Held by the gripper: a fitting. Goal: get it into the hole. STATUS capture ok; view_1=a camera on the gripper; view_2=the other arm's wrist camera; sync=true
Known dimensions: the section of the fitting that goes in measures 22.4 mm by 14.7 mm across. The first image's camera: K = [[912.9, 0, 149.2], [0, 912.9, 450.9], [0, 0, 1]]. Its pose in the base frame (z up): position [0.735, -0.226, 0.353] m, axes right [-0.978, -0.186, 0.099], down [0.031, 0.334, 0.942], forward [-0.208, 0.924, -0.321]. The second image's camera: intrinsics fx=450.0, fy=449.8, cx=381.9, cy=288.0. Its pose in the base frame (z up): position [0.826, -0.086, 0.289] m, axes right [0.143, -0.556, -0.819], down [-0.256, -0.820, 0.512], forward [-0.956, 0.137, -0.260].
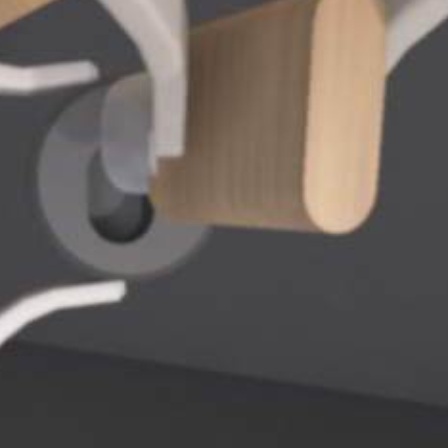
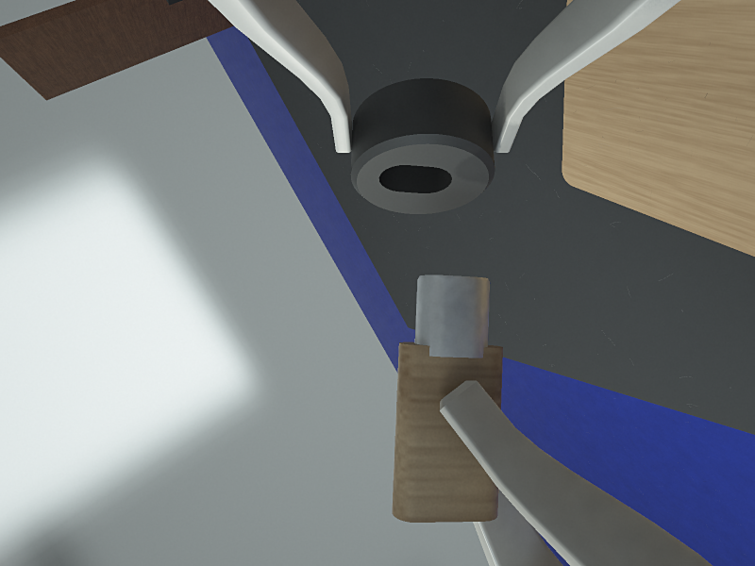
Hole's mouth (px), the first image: (121,193)
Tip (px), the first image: (133,136)
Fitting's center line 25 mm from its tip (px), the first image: (190,129)
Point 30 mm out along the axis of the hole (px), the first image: (140,192)
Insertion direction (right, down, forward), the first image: [-0.16, -0.27, 0.95]
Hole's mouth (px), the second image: (415,180)
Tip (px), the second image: (453,277)
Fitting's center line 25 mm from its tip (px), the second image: (450,359)
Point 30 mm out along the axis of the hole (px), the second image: (416,264)
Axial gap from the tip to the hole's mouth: 34.6 mm
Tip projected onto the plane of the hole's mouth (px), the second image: (449,179)
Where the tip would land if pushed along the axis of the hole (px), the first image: (112,144)
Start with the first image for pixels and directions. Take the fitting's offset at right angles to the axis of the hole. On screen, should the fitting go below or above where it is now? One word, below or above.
below
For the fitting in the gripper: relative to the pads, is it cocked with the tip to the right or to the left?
Left
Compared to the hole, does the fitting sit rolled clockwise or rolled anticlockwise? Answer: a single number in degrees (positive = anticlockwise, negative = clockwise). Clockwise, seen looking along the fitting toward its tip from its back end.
-0.8
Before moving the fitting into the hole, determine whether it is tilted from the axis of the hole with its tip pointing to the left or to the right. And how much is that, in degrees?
15.3° left
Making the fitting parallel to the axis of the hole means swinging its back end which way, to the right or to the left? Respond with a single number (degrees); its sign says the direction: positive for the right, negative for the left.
-15.3
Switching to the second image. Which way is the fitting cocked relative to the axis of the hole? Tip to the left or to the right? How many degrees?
3.9° right
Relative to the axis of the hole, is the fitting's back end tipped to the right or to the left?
Left
